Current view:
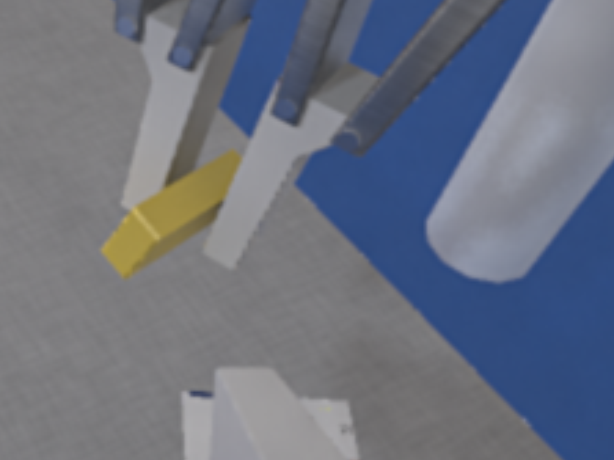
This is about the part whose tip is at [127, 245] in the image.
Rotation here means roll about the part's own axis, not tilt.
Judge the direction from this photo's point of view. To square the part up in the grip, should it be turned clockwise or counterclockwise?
Counterclockwise
